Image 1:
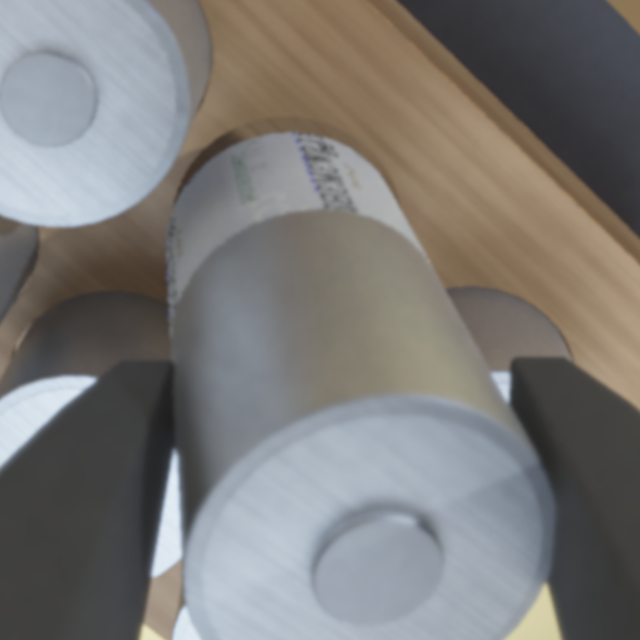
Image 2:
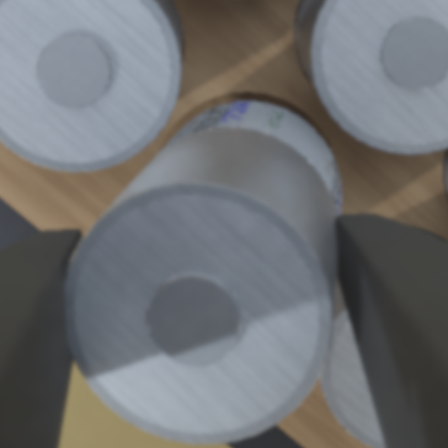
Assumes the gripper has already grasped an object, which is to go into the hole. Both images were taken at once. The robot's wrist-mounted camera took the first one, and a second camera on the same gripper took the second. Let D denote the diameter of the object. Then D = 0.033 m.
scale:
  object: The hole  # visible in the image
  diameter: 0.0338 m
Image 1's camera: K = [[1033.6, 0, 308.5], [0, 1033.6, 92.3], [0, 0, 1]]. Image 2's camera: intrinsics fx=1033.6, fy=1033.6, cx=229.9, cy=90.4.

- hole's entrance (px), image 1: (286, 227)
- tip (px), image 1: (284, 241)
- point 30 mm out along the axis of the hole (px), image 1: (279, 326)
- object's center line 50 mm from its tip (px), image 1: (351, 477)
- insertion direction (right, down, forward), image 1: [0.01, -0.26, 0.96]
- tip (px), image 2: (248, 192)
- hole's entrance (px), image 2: (245, 182)
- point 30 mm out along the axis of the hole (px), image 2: (255, 238)
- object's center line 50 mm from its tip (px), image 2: (208, 286)
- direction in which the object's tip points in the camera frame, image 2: [0.12, -0.15, 0.98]
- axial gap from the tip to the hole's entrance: 5.6 mm
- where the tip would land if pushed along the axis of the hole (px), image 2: (246, 183)
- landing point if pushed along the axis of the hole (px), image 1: (285, 225)

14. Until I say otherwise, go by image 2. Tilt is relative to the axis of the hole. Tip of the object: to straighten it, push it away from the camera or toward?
Toward

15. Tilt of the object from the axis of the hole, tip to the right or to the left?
right

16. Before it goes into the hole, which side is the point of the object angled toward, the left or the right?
It's angled toward the right.

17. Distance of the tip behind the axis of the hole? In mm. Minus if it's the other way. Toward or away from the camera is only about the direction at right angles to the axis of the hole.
0.3

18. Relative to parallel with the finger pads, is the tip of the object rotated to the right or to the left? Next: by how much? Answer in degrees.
right, 9°
